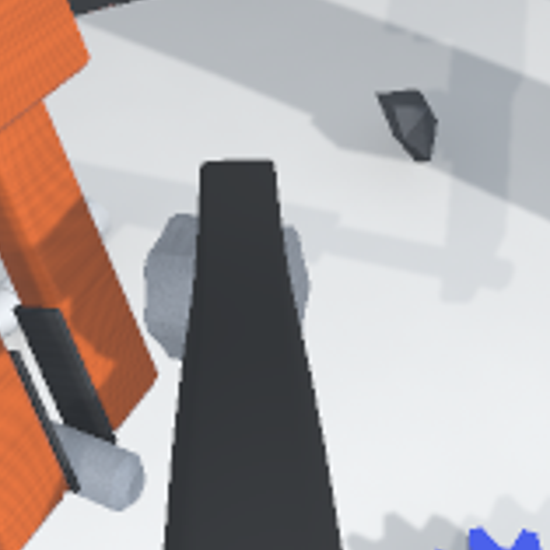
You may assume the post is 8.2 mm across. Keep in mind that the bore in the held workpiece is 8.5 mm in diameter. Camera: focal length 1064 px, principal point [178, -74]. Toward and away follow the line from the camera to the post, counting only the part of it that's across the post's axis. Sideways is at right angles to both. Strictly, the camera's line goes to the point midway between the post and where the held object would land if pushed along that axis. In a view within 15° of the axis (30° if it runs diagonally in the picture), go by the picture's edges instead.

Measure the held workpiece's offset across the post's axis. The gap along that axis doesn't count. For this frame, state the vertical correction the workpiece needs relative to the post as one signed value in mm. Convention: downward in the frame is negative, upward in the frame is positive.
-28 mm
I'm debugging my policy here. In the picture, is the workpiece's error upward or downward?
Upward
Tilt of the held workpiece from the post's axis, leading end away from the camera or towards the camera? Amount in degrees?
5° away
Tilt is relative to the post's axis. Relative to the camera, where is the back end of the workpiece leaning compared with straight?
Toward the camera
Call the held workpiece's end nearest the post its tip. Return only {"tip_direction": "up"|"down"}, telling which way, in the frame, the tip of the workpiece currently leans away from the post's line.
{"tip_direction": "down"}
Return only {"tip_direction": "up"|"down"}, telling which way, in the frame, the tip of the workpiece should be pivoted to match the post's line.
{"tip_direction": "up"}
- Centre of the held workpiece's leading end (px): [180, 284]
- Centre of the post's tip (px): [136, 486]
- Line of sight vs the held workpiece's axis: 58°
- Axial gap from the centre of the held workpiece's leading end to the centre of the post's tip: 5 mm
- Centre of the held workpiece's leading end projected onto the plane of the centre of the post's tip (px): [150, 275]
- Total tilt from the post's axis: 9°
